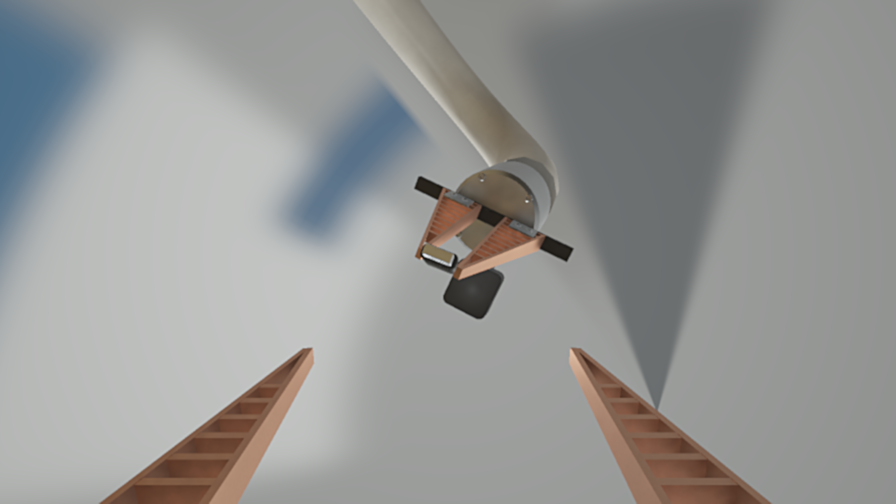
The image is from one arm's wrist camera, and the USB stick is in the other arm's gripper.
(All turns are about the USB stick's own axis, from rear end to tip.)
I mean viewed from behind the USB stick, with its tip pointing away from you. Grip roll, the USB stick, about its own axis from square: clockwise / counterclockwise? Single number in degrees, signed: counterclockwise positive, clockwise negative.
-5.6
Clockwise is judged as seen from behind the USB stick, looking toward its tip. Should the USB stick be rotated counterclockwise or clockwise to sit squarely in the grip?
Counterclockwise
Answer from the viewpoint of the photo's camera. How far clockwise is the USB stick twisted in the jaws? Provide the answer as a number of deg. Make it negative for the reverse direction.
-5.6
